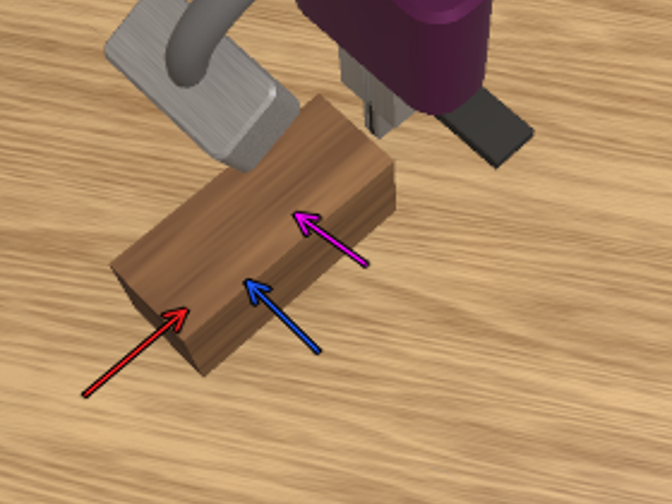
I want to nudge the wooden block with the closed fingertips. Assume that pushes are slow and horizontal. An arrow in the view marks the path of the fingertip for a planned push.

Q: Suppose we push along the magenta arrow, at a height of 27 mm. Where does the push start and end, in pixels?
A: From (365, 264) to (296, 214)

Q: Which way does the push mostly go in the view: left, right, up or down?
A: left

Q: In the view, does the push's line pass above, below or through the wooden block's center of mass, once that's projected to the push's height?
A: Above it

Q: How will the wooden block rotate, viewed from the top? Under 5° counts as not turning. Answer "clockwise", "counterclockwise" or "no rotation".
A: counterclockwise
